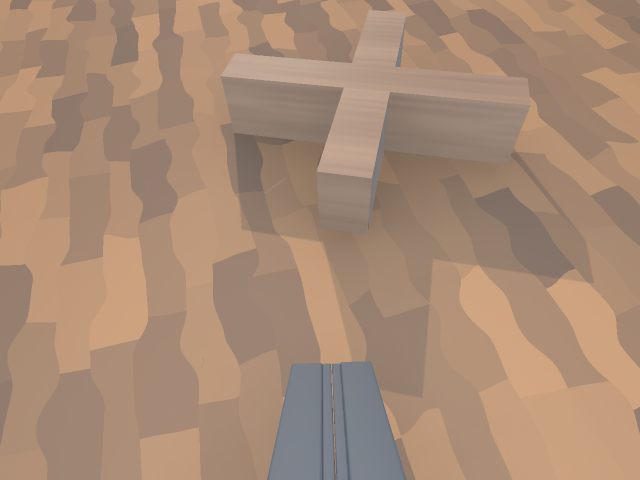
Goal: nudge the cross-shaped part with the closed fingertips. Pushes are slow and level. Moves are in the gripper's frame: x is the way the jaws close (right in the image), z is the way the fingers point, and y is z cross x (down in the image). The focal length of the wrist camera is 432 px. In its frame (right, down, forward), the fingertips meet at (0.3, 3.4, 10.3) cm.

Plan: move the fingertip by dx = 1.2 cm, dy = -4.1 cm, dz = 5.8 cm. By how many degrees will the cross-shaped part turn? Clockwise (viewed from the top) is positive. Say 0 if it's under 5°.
0

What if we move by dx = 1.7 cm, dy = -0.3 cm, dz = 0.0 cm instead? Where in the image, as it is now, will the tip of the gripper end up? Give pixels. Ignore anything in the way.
(404, 368)
